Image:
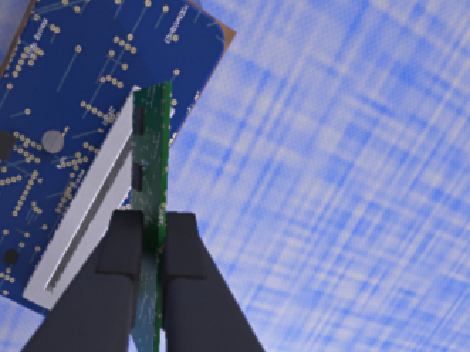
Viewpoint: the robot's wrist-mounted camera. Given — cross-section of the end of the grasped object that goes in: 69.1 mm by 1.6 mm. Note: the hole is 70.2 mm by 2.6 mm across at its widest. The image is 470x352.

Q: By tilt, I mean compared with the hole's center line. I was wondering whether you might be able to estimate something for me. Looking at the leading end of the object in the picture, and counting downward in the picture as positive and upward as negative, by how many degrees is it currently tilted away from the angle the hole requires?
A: +4°

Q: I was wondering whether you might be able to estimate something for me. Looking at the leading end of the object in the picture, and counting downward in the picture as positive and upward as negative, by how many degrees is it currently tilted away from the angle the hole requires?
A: +4°

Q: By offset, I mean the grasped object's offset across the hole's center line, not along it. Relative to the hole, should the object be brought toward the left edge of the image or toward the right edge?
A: It should be brought toward the left edge.

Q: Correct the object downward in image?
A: Yes

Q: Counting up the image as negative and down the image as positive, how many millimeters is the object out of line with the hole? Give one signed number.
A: -3.9 mm

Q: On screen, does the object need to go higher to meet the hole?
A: No

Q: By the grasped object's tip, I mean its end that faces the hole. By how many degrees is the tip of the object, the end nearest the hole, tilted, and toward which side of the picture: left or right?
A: 6° to the left

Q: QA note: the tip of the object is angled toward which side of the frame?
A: Left

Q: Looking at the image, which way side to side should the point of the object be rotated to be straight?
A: Right

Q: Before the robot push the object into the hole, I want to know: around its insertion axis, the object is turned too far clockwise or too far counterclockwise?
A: Too far counterclockwise

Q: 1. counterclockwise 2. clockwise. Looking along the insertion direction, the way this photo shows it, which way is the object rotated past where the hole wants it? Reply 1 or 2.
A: 1

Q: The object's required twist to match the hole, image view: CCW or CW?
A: CW
